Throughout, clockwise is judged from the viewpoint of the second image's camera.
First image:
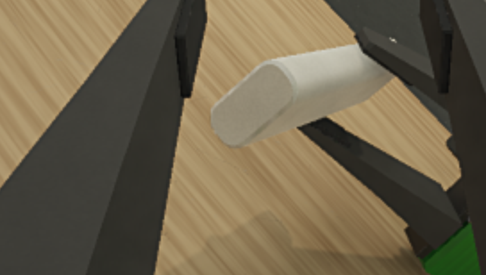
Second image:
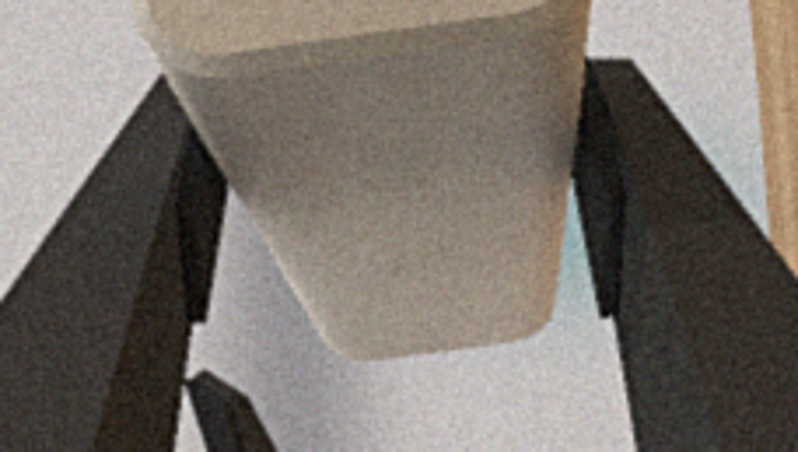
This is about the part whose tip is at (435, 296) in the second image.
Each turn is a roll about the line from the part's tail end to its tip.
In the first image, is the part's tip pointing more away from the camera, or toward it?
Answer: Toward
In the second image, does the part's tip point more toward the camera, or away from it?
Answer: Away
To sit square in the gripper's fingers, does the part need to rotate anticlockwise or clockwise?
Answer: Clockwise
